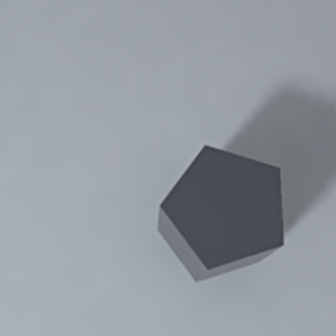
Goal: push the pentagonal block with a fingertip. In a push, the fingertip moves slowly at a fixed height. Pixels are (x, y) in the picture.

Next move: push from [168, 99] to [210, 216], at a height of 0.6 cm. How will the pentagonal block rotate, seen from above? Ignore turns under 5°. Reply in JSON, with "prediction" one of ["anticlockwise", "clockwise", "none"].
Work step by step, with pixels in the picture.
In the picture, it goes mostly down.
The center of mass is at [219, 219]. Projected to the push's height, it's at [214, 227].
The push's line passes through the center of mass.
Pushing down, through the center of mass, slides it with almost no turn.
Answer: {"prediction": "none"}
